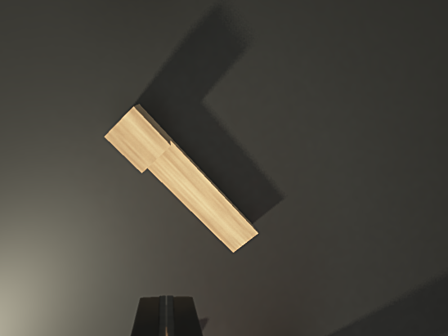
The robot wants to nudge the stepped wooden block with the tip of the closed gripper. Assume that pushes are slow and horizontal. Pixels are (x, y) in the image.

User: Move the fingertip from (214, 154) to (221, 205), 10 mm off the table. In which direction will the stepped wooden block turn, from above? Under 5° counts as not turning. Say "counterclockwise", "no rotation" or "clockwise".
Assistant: clockwise

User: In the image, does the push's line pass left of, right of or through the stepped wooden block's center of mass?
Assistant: Right of it

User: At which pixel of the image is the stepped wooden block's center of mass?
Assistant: (178, 173)

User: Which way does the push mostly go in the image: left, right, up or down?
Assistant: down
